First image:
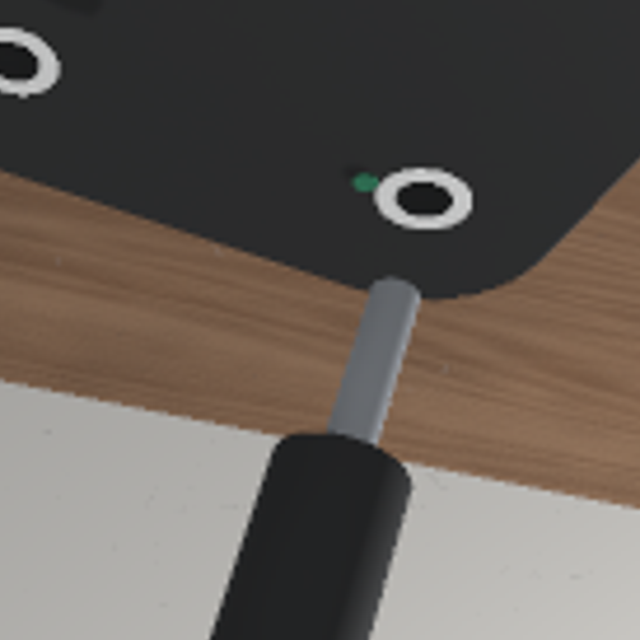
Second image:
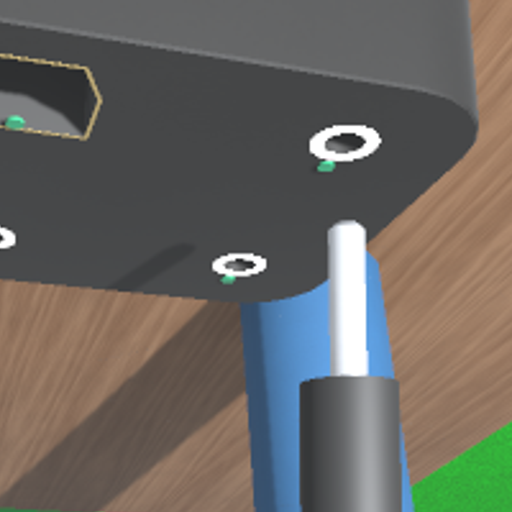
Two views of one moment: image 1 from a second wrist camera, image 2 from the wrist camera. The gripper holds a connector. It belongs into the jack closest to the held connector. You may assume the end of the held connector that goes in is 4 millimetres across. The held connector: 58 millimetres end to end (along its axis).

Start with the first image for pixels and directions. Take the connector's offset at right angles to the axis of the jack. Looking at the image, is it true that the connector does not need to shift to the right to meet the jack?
No

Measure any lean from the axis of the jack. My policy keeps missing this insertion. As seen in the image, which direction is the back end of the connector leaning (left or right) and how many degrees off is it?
Left, 6 degrees

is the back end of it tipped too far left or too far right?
left
